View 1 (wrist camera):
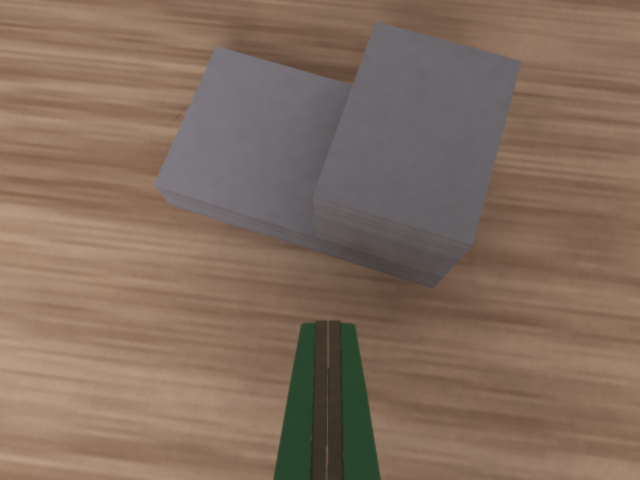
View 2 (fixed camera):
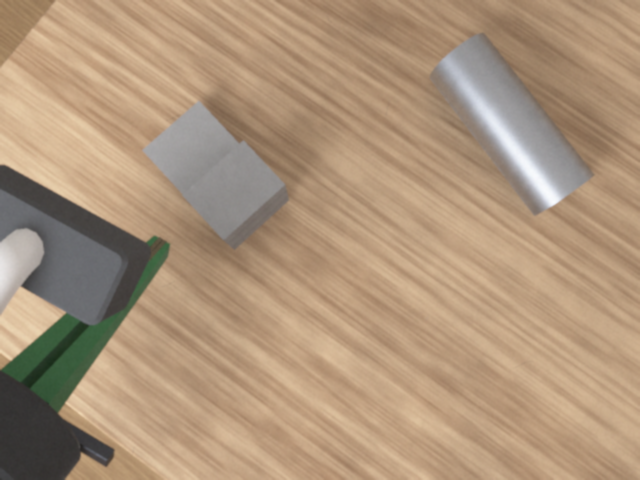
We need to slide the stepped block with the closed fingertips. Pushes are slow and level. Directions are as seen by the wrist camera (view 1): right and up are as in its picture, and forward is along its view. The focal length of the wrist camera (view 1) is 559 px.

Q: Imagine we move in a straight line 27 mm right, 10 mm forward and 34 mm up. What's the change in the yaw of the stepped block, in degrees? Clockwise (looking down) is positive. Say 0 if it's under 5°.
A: -21

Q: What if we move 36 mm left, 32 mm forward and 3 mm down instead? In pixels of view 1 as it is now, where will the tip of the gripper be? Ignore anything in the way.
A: [190, 328]

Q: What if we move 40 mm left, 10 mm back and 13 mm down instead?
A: [119, 413]

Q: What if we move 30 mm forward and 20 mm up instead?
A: [326, 240]
